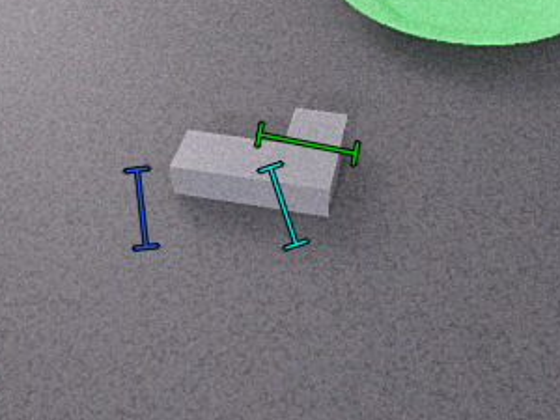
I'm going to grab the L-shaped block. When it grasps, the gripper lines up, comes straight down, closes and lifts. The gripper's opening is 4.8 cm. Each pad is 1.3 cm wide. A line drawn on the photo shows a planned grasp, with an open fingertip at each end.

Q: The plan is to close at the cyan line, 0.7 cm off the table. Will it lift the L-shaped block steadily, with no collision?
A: No
